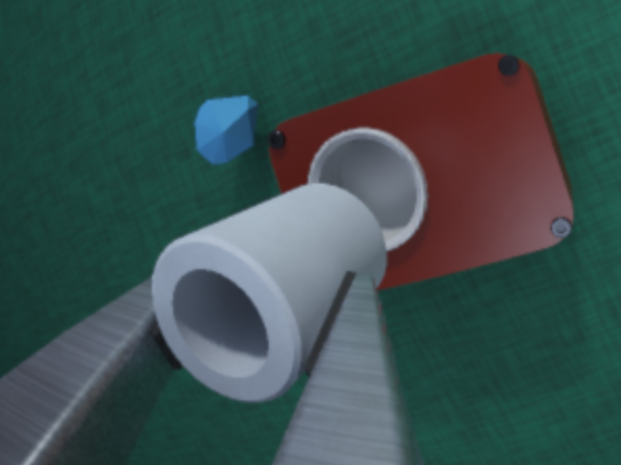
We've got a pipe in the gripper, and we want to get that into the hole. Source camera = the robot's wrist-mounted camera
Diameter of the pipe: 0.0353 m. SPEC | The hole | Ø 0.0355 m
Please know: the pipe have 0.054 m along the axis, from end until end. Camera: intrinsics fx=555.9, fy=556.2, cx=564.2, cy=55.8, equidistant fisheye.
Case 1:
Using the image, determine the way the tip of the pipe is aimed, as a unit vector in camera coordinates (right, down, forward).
[0.00, 0.03, 1.00]
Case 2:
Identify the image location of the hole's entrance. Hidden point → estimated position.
x=364, y=192
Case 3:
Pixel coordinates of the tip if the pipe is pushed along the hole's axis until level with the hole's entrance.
x=369, y=215
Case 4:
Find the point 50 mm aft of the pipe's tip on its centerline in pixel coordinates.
x=228, y=317
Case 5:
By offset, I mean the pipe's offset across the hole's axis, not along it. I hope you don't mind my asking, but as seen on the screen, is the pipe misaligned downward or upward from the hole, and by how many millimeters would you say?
Downward, 7.6 mm
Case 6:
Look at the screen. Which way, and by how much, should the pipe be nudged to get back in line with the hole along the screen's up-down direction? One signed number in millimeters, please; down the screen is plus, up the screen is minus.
-7.6 mm
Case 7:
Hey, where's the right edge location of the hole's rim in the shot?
x=415, y=195
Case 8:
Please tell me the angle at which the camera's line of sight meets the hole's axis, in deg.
24 deg
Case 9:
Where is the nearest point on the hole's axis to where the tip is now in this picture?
x=319, y=219
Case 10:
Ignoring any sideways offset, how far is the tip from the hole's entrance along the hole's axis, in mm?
35.8 mm
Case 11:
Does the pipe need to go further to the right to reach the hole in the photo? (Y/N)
N
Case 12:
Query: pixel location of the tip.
x=326, y=246
